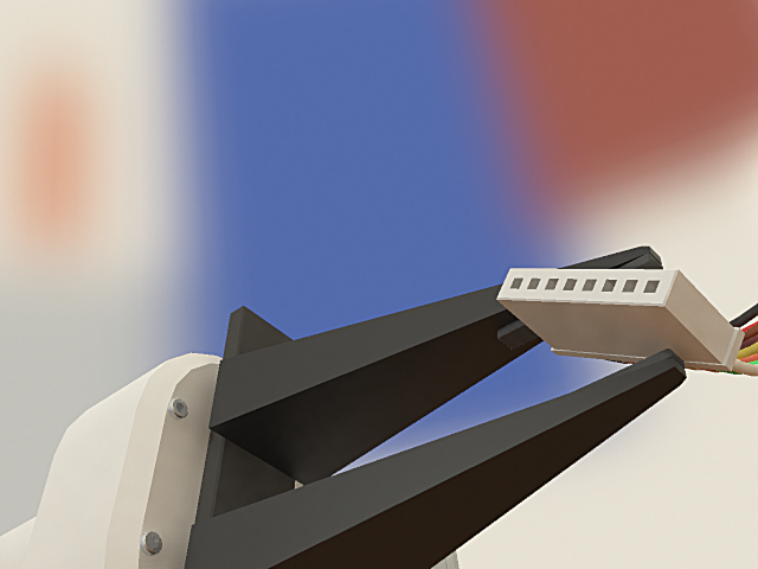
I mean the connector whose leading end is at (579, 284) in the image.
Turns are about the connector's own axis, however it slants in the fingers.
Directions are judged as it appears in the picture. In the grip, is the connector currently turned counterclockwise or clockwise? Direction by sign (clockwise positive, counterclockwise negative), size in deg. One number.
32
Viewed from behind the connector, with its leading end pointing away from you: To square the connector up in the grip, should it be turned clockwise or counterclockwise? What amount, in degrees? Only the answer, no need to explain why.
32 degrees clockwise
